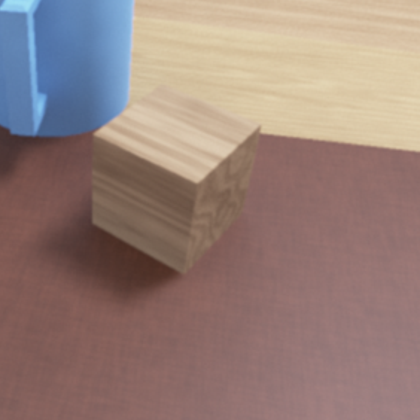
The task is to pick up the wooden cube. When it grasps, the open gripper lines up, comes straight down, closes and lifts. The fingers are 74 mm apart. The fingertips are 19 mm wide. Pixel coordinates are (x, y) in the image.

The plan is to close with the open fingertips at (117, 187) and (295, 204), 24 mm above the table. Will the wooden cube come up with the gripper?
No
